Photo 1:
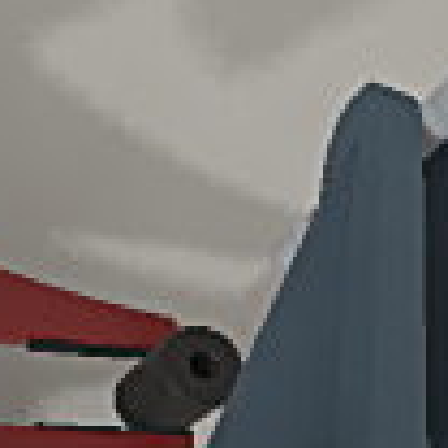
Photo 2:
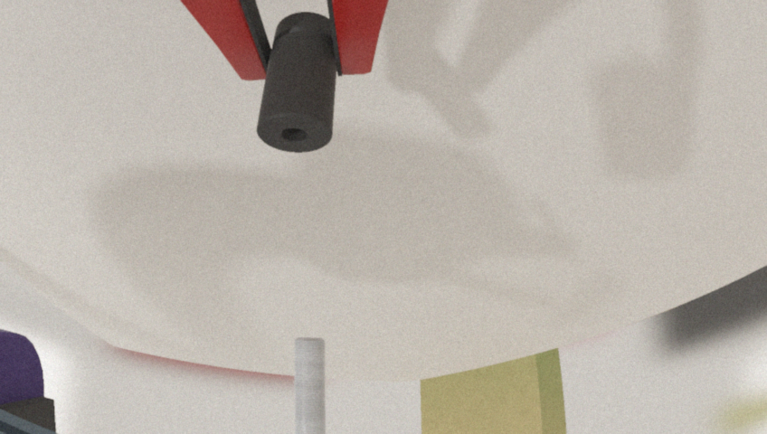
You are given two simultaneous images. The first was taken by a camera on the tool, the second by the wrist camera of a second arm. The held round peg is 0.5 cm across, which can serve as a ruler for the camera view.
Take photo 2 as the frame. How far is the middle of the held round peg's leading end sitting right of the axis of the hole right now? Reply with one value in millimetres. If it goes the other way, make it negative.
4.6
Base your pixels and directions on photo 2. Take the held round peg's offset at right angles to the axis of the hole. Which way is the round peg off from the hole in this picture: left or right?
right
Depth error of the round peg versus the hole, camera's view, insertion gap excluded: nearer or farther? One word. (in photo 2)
nearer
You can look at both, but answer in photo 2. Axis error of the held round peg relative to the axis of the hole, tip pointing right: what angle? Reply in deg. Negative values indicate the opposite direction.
0.0
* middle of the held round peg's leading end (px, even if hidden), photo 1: (285, 258)
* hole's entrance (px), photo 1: (203, 365)
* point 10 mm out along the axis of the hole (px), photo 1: (226, 348)
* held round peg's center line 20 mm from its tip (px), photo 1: (349, 200)
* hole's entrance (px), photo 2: (294, 135)
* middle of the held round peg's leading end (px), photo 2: (309, 337)
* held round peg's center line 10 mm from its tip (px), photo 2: (309, 397)
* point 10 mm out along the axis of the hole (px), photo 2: (289, 183)
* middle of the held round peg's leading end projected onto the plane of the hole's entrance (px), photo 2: (318, 131)
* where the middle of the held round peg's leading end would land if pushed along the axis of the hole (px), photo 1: (194, 337)
